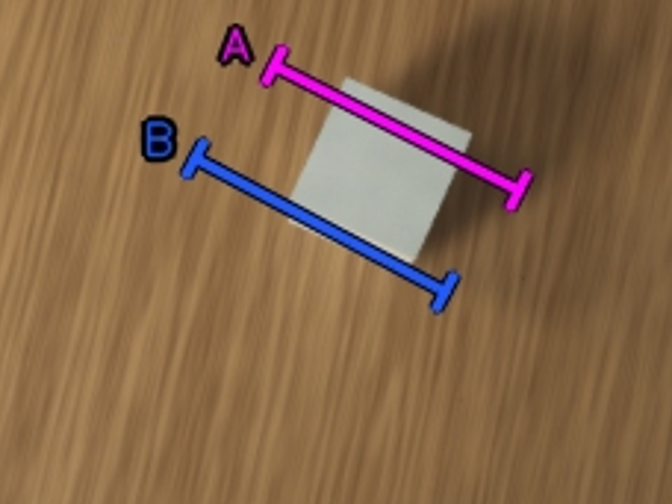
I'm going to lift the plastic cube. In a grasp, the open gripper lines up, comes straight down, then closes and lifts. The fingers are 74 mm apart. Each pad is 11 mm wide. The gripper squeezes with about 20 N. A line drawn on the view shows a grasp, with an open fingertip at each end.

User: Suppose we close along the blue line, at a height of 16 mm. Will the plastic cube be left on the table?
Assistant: No
